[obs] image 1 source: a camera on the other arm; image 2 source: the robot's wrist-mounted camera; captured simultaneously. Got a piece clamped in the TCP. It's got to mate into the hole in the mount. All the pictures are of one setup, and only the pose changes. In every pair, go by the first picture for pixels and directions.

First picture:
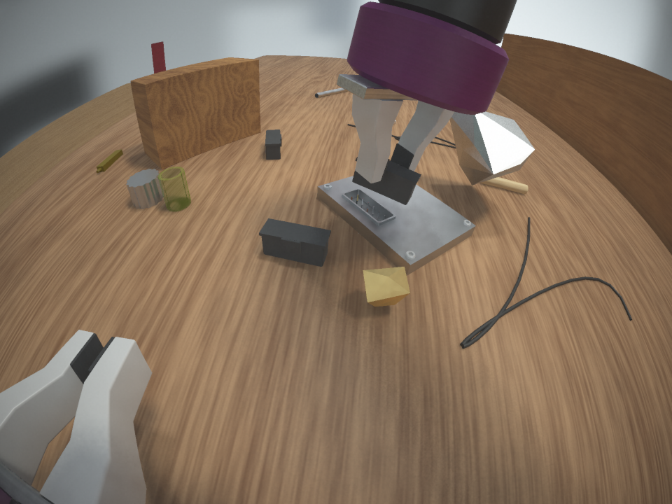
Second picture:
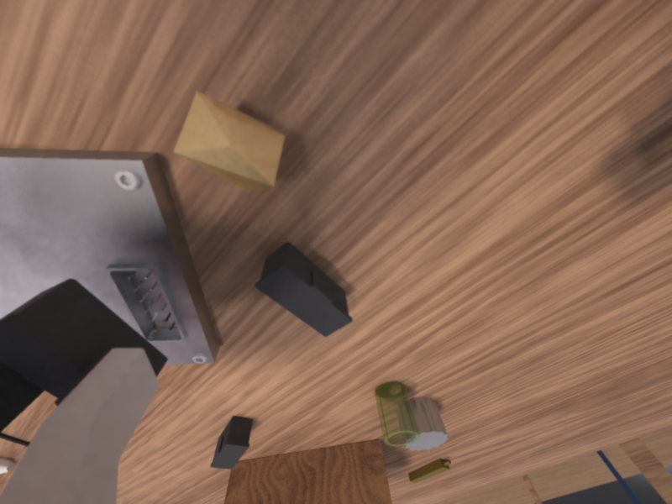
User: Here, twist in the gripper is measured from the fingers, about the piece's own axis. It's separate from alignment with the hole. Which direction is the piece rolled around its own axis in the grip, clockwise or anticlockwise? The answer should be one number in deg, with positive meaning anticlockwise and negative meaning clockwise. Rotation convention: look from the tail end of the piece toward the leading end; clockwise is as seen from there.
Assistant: 24.8

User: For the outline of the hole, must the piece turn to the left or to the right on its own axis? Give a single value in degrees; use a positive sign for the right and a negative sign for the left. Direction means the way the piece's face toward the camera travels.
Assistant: -27.2

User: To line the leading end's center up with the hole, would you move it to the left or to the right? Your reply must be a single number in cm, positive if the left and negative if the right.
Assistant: 0.75

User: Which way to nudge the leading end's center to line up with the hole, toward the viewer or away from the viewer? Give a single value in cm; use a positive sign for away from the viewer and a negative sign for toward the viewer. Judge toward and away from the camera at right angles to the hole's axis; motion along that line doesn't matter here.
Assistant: 0.83

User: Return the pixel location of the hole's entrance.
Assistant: (368, 204)

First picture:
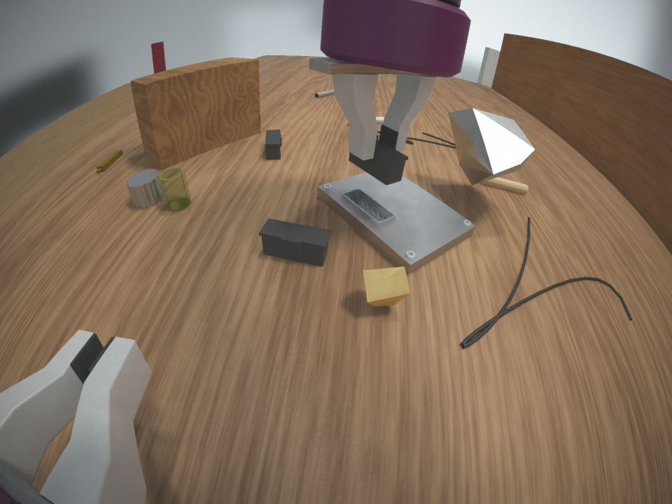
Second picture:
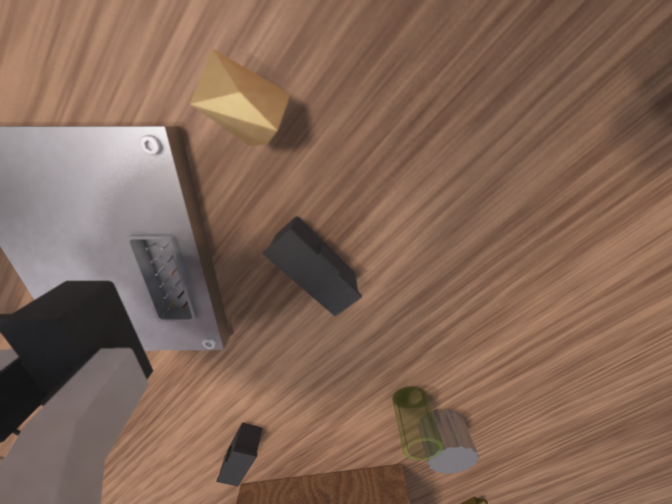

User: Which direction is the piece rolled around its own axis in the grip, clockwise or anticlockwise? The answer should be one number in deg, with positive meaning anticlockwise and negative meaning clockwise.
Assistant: 0.0

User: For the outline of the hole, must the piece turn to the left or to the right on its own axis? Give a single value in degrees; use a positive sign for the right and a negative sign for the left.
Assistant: 0.0

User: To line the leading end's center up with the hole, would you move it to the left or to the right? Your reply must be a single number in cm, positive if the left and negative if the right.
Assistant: 0.00

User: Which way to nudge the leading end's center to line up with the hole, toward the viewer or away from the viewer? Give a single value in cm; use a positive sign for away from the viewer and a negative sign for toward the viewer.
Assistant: 0.00

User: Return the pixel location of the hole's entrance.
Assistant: (368, 204)

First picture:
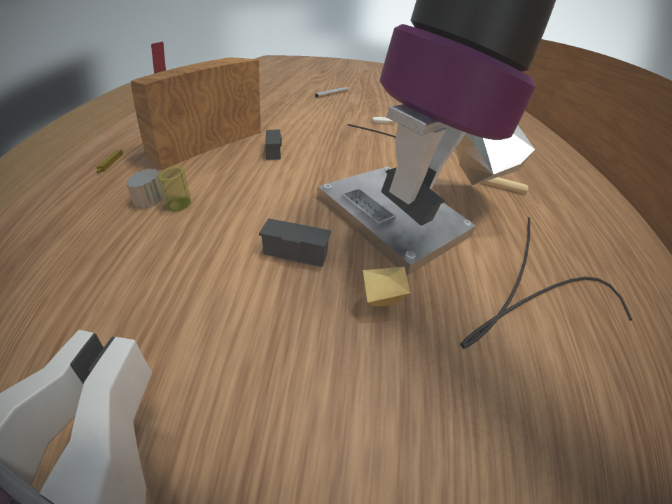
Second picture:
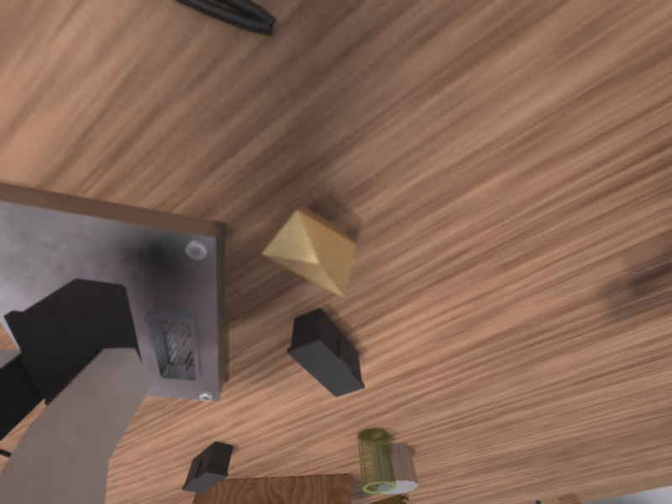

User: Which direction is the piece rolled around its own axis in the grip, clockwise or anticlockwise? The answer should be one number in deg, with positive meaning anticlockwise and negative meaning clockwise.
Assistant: -10.1

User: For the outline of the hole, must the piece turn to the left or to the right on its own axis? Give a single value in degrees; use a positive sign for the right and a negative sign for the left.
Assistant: -3.1

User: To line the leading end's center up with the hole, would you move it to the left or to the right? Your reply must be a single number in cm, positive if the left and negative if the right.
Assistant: 2.65

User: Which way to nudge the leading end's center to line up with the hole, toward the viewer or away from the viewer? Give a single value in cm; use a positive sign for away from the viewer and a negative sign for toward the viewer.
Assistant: 0.64

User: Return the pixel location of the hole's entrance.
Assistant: (368, 204)
